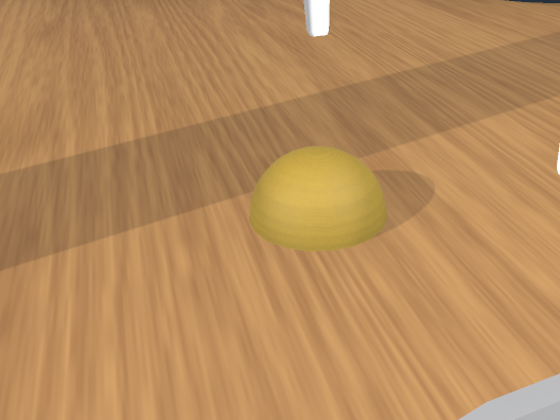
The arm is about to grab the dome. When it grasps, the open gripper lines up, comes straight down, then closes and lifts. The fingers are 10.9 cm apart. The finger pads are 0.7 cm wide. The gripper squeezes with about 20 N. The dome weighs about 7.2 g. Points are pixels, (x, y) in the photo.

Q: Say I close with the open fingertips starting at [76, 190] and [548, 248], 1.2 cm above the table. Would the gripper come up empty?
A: Yes.
